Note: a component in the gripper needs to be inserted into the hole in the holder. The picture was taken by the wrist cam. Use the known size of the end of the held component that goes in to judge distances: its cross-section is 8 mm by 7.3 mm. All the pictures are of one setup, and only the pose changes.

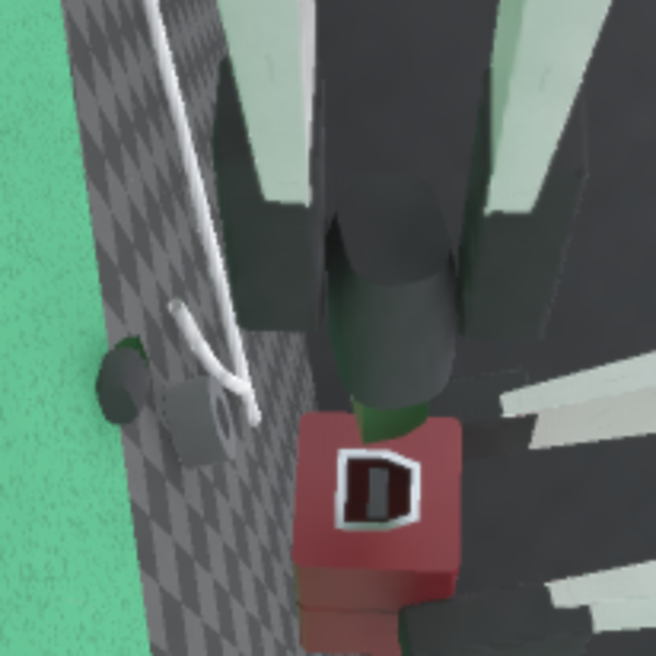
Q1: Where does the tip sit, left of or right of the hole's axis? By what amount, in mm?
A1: Right, 0.4 mm

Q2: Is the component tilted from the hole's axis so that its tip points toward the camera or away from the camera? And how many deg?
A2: Away, 1°

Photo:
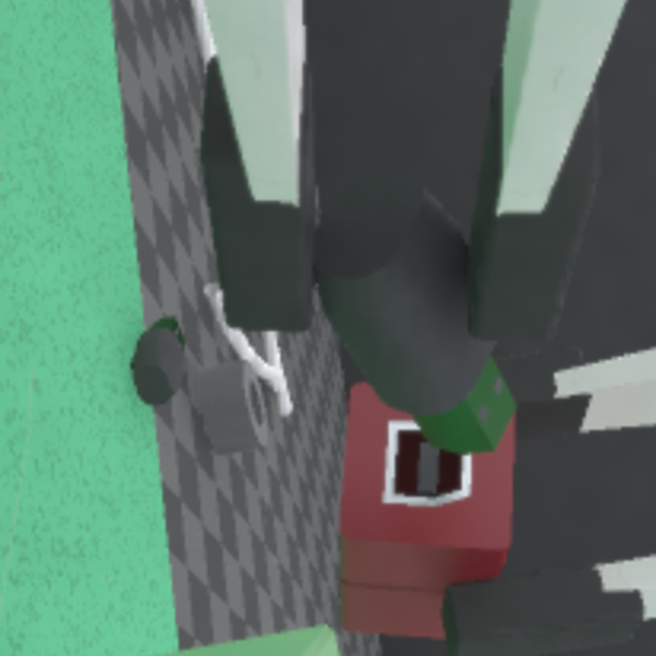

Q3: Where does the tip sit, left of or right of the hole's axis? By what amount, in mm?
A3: Right, 4.4 mm

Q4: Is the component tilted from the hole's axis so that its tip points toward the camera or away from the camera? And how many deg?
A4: Toward, 2°

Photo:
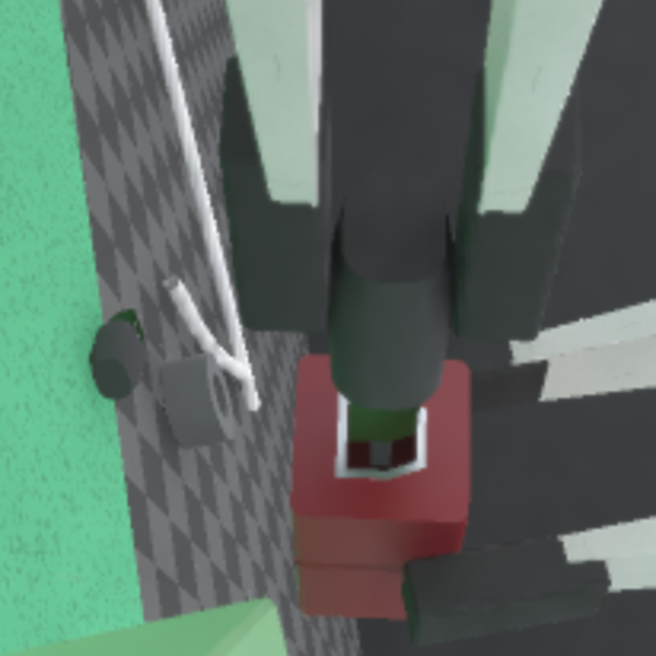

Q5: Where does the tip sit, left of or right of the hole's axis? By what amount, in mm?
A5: 0.0 mm

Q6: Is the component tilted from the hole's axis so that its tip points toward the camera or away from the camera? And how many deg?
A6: 0°

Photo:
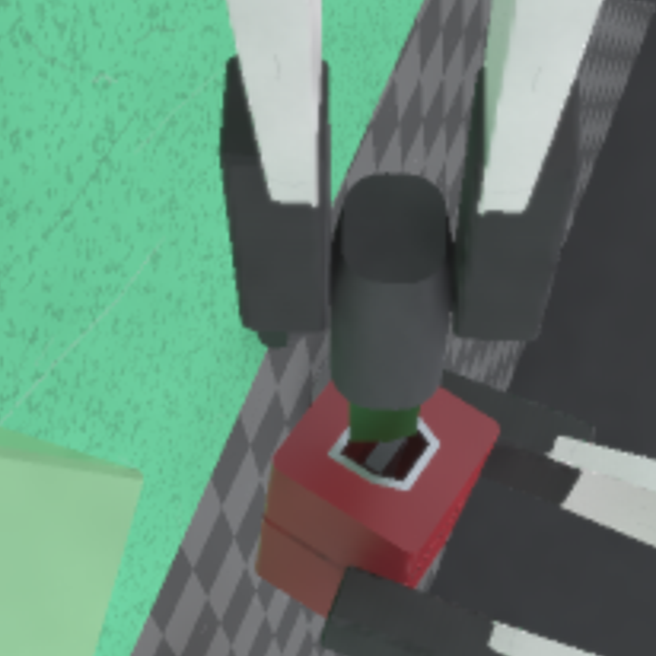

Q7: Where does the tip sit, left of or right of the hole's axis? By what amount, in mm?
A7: Left, 1.7 mm

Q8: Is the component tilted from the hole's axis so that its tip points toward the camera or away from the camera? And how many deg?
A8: Away, 2°

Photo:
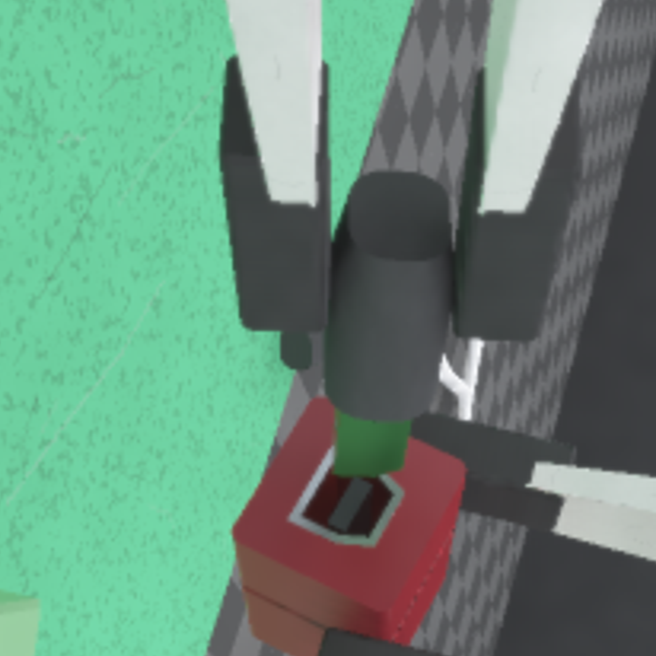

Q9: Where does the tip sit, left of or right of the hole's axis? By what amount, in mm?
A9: Right, 1.7 mm

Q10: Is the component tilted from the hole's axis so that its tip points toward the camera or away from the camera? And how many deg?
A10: Toward, 12°

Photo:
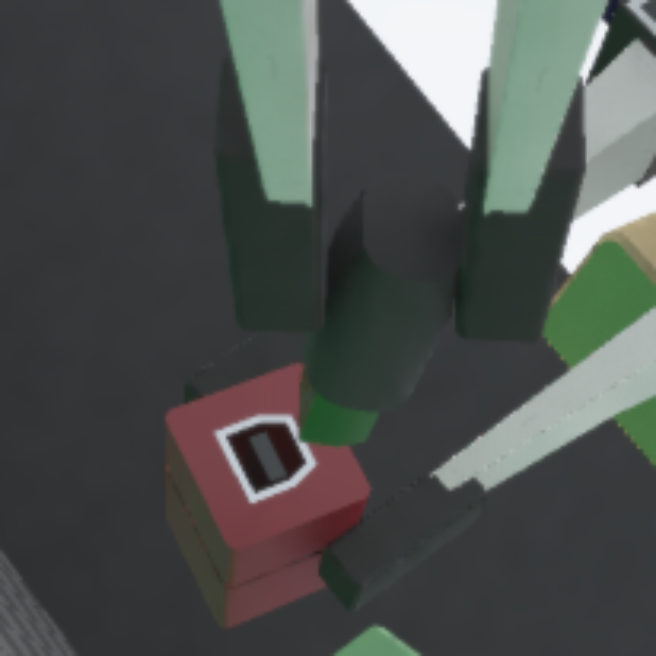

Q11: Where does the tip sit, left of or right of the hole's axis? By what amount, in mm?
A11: Right, 6.2 mm

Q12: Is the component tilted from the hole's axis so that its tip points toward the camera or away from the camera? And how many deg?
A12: Toward, 5°

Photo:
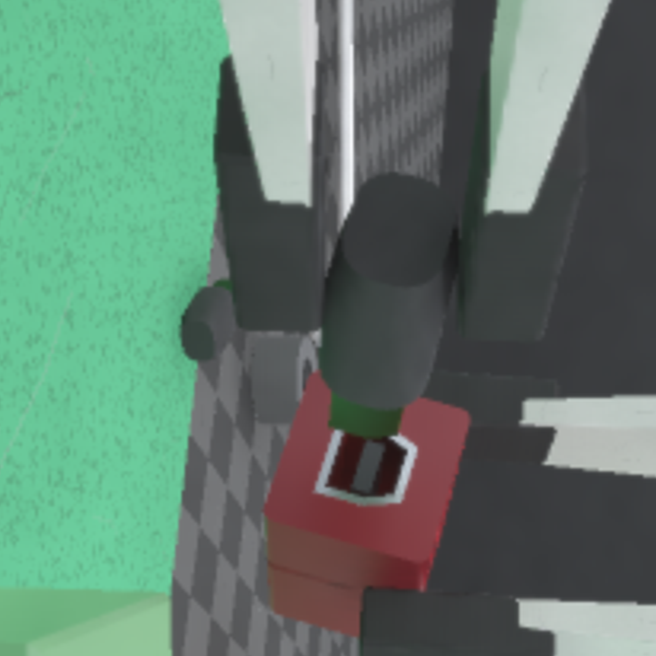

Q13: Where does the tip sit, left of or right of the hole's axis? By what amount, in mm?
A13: Left, 0.5 mm

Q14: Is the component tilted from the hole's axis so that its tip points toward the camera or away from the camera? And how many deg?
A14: 0°

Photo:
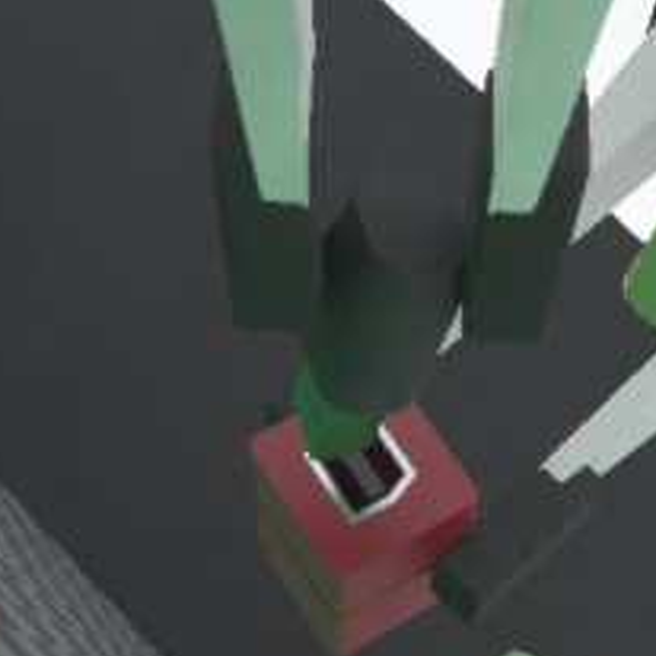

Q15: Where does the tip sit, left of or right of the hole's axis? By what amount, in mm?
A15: Left, 3.6 mm

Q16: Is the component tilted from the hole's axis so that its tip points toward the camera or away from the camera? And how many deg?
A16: Toward, 8°
